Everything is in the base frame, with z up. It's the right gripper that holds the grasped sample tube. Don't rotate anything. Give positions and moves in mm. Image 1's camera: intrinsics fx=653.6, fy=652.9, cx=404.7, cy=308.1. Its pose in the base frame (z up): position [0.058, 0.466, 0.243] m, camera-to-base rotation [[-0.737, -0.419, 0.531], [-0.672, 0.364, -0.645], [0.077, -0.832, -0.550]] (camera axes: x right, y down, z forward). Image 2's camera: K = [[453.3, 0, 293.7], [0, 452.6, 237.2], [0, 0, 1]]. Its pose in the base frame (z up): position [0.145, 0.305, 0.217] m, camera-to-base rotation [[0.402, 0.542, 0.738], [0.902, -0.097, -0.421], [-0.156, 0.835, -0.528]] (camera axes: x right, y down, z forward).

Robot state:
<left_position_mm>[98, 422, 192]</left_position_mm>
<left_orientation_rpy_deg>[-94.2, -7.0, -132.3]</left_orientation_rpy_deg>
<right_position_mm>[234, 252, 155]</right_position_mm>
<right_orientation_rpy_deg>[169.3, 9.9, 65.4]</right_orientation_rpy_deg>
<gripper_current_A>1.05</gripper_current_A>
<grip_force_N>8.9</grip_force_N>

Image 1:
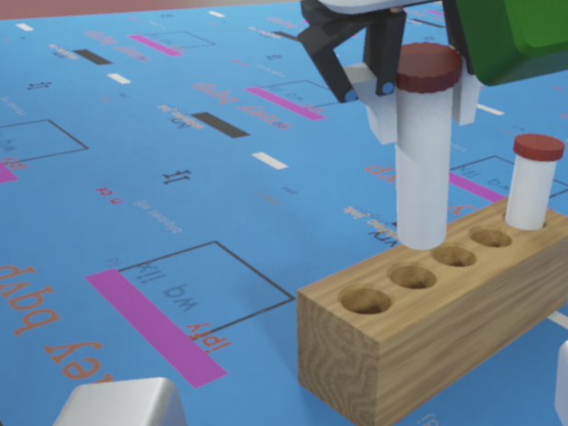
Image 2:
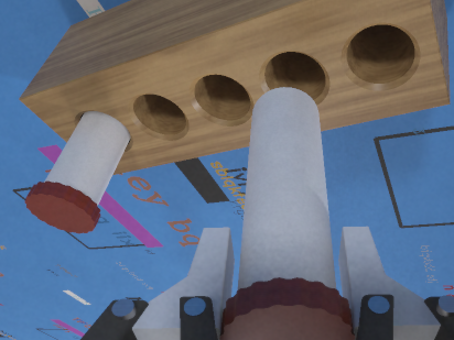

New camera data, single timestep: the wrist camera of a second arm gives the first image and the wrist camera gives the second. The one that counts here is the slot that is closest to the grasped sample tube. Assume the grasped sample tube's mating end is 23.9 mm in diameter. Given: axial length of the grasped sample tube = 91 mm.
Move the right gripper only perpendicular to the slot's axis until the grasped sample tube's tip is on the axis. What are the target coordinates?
[239, 248, 155]
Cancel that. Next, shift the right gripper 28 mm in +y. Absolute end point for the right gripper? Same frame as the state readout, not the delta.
[234, 280, 155]
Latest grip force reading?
8.9 N
